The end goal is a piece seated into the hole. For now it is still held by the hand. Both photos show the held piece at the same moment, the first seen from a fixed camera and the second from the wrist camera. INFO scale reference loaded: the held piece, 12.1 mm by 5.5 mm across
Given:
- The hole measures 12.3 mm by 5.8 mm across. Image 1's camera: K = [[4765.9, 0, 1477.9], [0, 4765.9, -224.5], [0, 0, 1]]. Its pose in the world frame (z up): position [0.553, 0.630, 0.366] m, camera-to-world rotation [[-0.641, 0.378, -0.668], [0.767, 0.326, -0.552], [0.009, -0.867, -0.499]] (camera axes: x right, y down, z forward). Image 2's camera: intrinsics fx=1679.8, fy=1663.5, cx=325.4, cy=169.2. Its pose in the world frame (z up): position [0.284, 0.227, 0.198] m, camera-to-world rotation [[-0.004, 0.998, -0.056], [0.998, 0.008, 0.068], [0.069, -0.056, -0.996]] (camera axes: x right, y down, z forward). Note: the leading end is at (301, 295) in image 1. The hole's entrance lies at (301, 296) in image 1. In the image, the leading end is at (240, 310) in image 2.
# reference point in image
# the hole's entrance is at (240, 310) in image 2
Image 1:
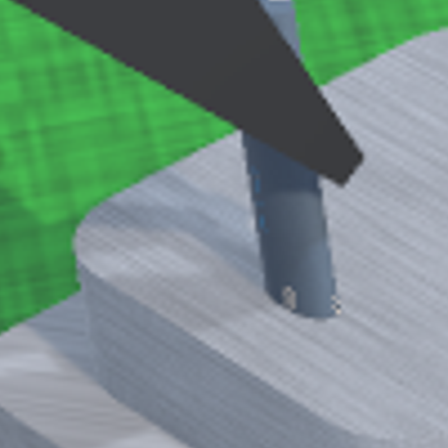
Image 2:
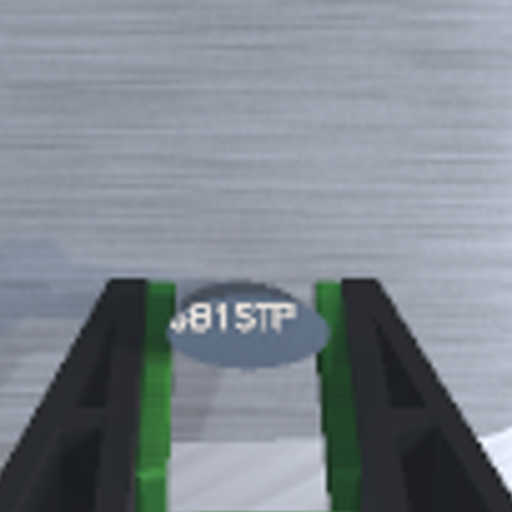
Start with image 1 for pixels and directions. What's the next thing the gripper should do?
It's lined up and straight, so push it straight in.

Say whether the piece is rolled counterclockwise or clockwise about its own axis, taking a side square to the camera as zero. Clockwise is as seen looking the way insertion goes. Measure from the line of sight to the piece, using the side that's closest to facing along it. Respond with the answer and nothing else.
counterclockwise
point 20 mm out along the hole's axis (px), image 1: (282, 157)
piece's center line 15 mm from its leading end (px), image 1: (285, 192)
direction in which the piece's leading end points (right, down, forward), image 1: [0.00, 0.86, 0.50]
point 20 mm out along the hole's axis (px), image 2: (244, 316)
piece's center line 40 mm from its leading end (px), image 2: (248, 330)
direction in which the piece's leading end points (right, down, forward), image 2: [-0.06, 0.05, 1.00]
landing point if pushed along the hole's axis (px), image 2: (240, 310)
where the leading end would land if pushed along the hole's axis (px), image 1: (302, 297)
